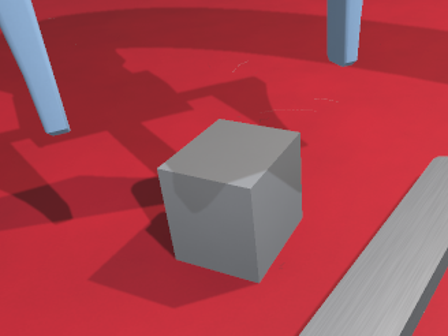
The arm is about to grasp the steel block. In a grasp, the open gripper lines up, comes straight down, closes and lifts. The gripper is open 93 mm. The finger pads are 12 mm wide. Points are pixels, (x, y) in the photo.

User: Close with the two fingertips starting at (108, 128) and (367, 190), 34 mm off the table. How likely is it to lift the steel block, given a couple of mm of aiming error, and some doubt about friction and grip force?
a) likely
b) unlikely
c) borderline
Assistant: c
